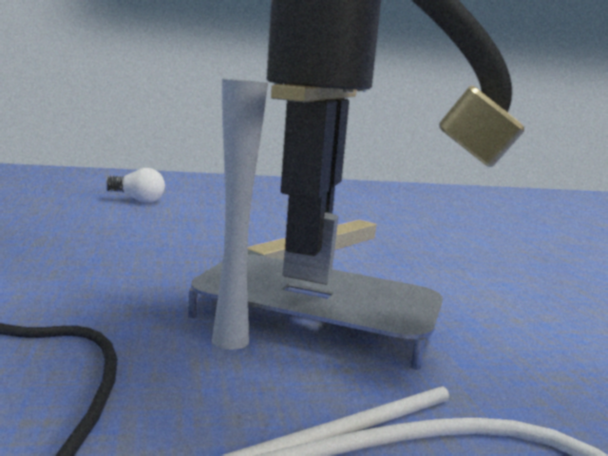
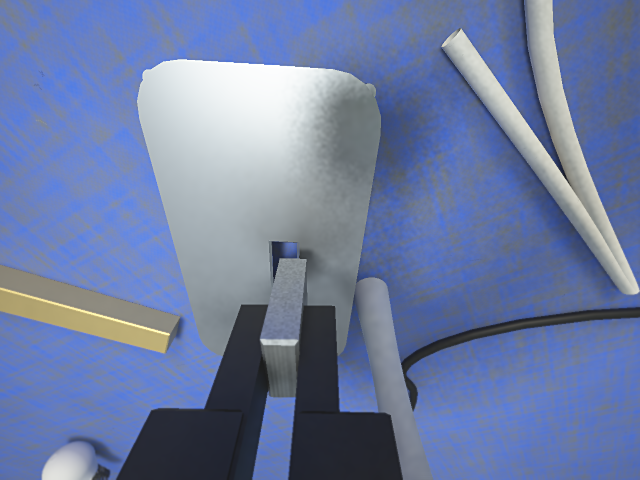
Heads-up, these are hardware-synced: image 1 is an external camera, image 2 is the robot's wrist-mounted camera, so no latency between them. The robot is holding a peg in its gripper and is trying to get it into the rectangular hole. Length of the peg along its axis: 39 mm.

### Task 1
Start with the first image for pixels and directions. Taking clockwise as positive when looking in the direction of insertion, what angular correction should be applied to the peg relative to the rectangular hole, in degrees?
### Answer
3°

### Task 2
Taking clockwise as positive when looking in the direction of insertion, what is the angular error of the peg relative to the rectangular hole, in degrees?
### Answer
-3°

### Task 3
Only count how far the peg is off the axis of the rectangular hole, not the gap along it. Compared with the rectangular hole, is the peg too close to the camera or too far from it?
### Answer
Too close

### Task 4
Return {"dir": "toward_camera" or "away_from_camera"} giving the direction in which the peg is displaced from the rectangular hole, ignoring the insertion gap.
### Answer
{"dir": "toward_camera"}

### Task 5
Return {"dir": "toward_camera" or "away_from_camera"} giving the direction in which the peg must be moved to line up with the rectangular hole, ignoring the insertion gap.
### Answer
{"dir": "away_from_camera"}

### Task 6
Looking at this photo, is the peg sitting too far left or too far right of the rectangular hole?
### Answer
It's sitting too far left.
